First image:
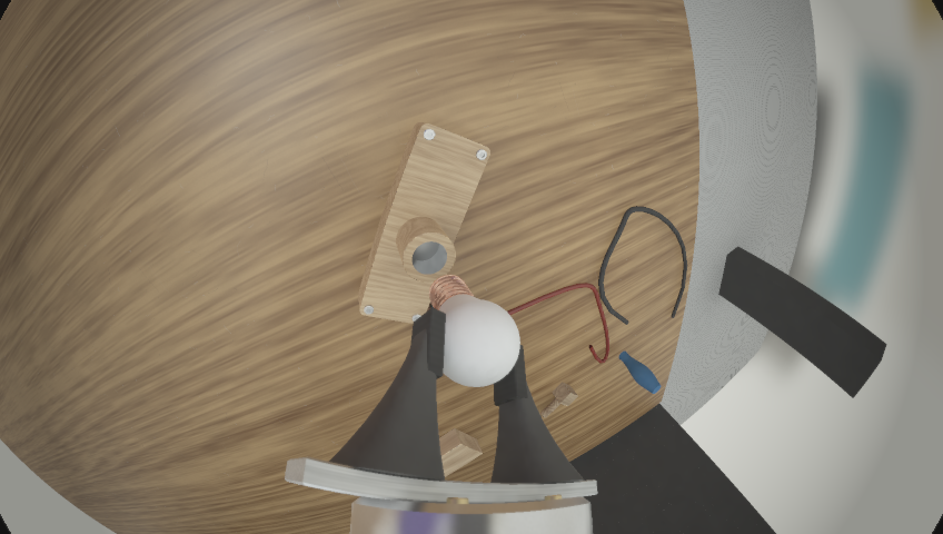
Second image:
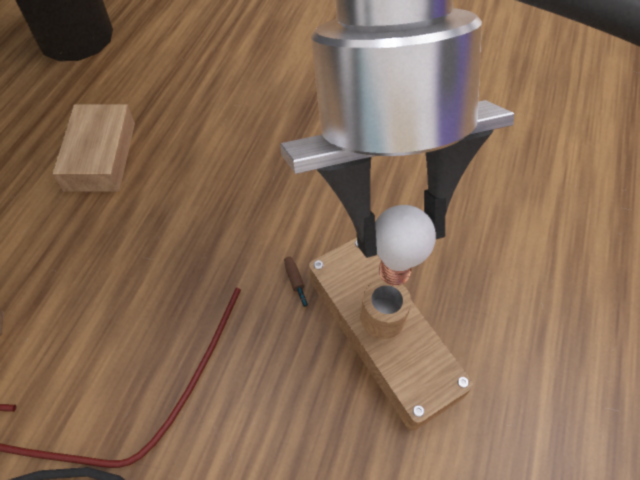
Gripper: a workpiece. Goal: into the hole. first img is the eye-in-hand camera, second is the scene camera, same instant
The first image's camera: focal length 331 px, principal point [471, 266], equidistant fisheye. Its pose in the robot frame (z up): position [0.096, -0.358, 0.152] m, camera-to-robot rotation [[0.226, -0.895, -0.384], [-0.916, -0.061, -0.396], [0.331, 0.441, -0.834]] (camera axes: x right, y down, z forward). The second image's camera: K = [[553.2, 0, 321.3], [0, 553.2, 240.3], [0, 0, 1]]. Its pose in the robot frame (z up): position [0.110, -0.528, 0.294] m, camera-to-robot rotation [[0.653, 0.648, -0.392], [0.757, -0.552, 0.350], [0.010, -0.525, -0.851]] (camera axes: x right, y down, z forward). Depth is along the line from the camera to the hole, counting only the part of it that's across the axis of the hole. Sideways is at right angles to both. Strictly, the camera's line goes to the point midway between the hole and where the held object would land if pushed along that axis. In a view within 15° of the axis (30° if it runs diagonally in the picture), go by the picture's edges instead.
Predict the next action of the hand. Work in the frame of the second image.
It's lined up and straight, so guide it straight in.
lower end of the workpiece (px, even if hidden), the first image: [447, 290]
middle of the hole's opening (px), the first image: [429, 258]
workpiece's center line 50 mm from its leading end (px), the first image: [491, 370]
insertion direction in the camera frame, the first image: [-0.33, -0.44, 0.83]
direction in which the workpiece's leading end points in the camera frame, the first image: [-0.33, -0.44, 0.83]
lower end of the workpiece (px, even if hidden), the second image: [394, 272]
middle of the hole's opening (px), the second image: [387, 299]
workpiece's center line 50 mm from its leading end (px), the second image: [407, 220]
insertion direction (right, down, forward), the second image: [-0.01, 0.53, 0.85]
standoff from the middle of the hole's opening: 33 mm
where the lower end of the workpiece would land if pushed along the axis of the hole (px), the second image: [387, 299]
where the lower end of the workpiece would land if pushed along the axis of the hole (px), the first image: [429, 258]
